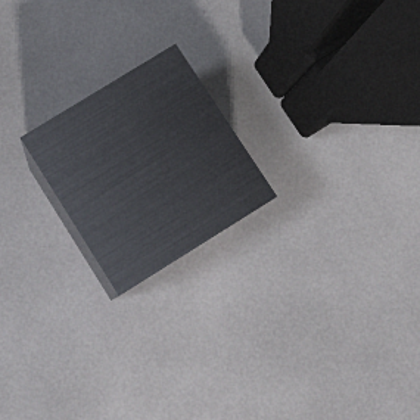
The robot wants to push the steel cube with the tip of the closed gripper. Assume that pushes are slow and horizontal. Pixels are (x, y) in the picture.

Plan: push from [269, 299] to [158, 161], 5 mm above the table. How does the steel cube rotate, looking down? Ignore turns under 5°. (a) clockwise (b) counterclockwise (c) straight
b
